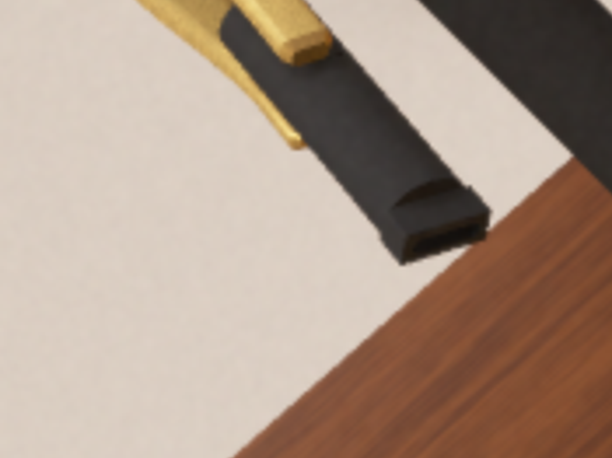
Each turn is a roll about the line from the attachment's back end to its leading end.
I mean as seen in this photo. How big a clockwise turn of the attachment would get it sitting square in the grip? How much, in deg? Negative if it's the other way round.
-9
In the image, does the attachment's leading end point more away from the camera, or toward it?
Toward
